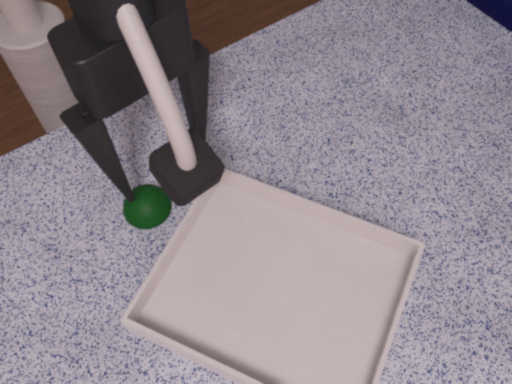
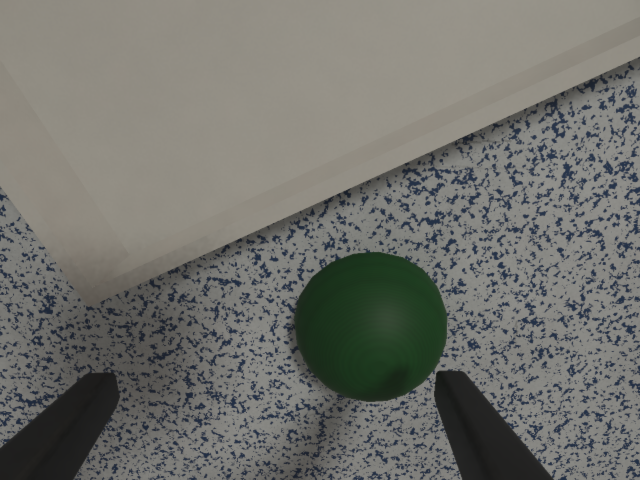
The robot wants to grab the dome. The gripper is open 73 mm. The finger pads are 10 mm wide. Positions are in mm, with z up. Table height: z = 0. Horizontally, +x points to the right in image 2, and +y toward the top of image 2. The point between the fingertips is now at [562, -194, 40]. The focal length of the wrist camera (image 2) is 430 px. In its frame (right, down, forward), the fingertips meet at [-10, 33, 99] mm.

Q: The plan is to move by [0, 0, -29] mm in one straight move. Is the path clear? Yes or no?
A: No
